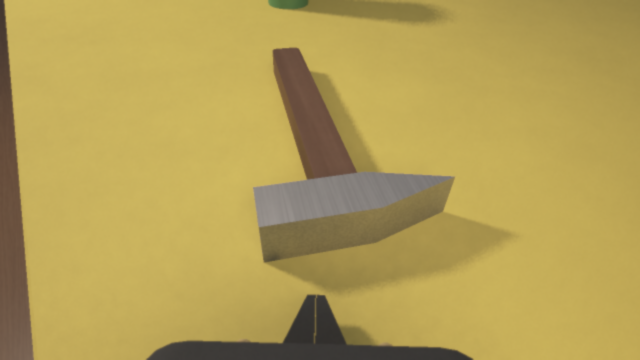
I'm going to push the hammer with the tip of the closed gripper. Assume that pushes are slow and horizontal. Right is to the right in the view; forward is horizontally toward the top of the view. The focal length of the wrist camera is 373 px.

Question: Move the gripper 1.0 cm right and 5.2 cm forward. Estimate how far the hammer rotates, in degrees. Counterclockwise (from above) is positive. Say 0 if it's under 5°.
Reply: 0

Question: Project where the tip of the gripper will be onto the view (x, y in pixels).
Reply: (337, 206)
